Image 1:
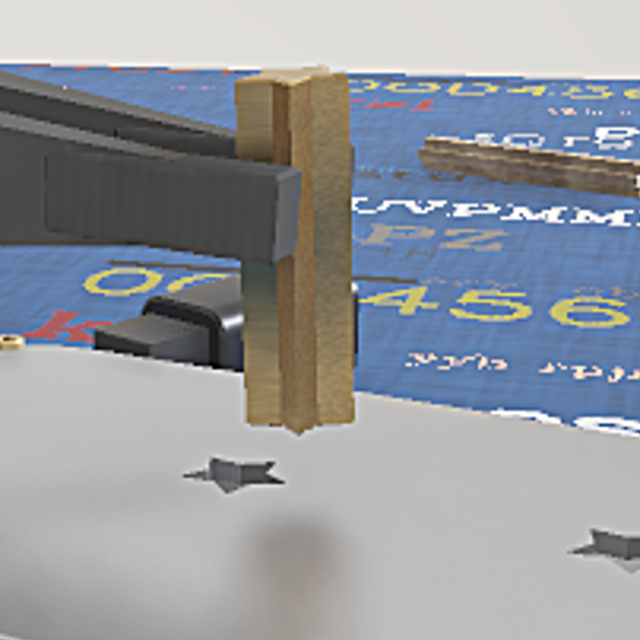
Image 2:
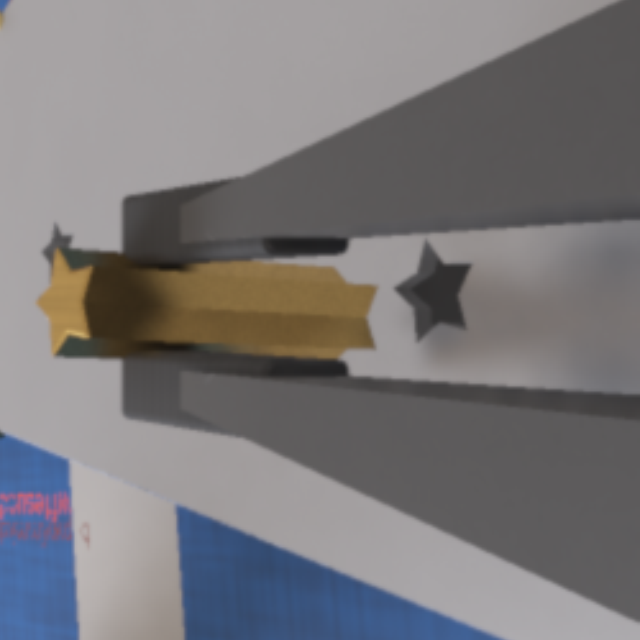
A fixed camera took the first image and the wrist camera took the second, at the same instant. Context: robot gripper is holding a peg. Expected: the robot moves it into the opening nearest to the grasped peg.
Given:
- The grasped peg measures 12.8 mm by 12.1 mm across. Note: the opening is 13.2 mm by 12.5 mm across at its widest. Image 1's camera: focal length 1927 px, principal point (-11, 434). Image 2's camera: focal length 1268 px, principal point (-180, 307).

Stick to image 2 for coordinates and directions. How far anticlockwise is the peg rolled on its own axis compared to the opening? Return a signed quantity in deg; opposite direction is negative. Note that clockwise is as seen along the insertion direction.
5

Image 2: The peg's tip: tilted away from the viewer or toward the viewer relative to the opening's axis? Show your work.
If it were straight, the peg would be seen about 49° from end-on
It's seen about 47° from end-on
Its rear end leans 49 - 47 = 2° toward the viewer, so its tip points away from the viewer
Final answer: Away

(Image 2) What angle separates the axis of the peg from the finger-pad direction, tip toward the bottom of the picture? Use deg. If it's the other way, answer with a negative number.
3

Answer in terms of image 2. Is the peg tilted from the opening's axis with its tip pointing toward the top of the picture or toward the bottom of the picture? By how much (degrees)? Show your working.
Tip at (346, 317)
30 mm back along its center line: (145, 306)
If it were straight, that would be at (138, 312)
The difference has a component of 6.2 px toward the top of the picture
At about 8.49 px/mm, that's 6.2 / 8.49 = 0.7 mm
Its rear end leans asin(0.7 / 30) = 1° that way, so its tip points toward the bottom of the picture
Final answer: 1° down

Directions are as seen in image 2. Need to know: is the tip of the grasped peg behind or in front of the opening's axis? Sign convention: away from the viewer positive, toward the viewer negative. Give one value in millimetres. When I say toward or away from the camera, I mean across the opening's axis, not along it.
6.8

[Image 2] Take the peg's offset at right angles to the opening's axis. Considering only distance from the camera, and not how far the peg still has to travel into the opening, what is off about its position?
It is too far from the camera
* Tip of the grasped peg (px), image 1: (300, 419)
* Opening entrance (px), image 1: (236, 474)
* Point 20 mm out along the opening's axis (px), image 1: (239, 314)
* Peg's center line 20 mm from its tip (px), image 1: (296, 256)
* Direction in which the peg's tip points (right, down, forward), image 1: [0.07, 0.95, 0.32]
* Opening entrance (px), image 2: (434, 292)
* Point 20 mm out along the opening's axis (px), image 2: (297, 288)
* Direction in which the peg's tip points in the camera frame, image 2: [0.93, 0.05, 0.35]
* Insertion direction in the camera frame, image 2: [0.95, 0.02, 0.31]
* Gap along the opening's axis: 7.0 mm
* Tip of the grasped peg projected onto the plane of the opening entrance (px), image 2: (392, 318)
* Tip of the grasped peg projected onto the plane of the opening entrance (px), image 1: (298, 474)
